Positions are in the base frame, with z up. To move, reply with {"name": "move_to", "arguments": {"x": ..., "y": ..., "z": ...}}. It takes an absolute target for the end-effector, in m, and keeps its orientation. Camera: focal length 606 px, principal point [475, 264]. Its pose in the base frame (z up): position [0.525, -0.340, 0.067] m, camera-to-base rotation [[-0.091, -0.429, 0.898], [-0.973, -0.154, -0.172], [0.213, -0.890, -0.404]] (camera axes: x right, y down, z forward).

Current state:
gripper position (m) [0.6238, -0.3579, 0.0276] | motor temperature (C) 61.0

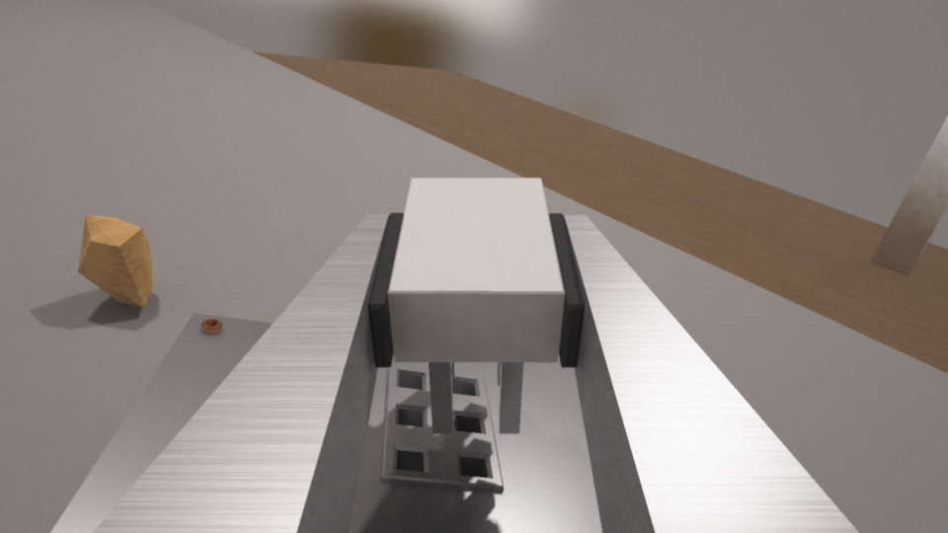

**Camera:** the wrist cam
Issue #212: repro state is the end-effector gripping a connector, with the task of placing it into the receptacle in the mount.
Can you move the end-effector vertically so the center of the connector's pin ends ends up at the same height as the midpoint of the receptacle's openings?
{"name": "move_to", "arguments": {"x": 0.6238, "y": -0.3579, "z": 0.0172}}
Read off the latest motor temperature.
61.0 C
